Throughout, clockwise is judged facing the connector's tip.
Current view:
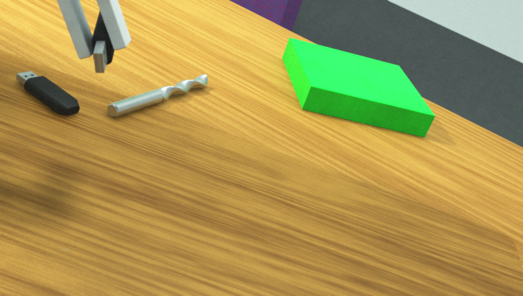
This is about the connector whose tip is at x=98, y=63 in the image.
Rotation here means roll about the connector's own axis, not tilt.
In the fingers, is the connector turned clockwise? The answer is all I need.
yes
